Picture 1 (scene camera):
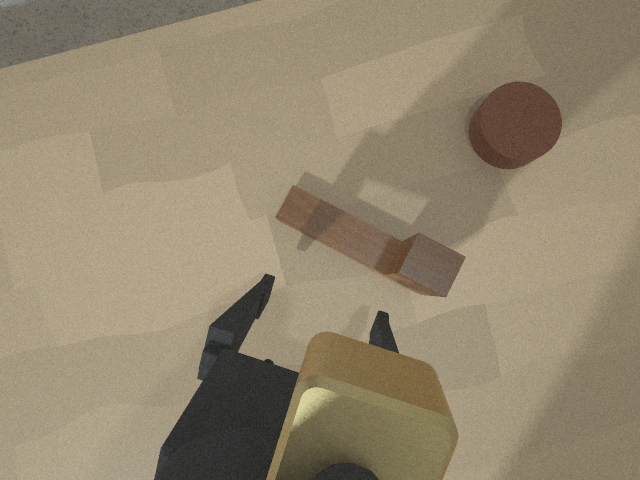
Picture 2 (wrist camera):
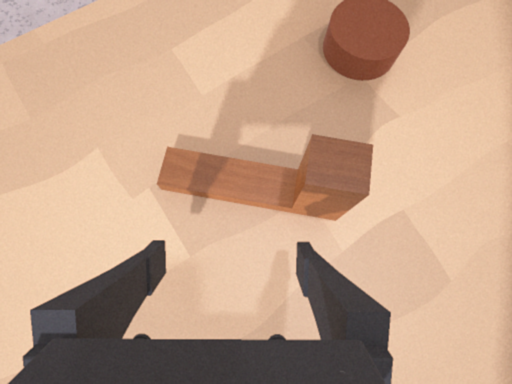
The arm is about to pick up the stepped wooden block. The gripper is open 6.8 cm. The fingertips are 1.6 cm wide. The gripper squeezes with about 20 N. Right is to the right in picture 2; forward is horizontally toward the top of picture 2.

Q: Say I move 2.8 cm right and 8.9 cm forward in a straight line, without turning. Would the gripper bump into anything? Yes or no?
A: Yes
